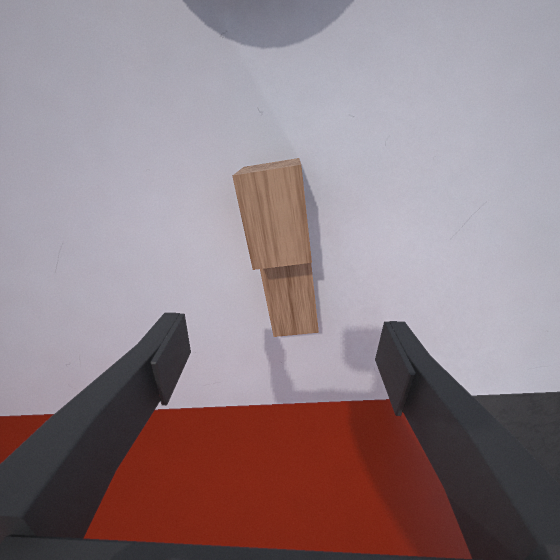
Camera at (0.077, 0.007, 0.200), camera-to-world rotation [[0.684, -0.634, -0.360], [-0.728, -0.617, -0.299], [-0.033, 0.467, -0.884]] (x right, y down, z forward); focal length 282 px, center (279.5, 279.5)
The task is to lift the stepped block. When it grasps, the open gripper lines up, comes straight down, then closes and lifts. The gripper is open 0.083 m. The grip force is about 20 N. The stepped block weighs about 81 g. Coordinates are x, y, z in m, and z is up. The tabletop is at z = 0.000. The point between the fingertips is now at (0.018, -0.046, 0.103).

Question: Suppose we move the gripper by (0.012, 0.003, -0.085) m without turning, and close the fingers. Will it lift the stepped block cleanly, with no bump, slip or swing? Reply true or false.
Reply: true

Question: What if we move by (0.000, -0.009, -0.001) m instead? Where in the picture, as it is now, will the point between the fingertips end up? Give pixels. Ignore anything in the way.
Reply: (298, 346)

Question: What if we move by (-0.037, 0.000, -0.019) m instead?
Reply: (236, 353)

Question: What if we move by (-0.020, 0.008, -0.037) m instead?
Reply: (250, 307)

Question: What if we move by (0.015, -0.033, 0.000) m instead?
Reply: (358, 358)

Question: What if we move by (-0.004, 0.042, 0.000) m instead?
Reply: (198, 283)

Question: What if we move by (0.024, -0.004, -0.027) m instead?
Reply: (323, 278)

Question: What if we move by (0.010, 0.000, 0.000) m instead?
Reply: (299, 323)

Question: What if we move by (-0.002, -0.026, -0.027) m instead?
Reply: (315, 333)
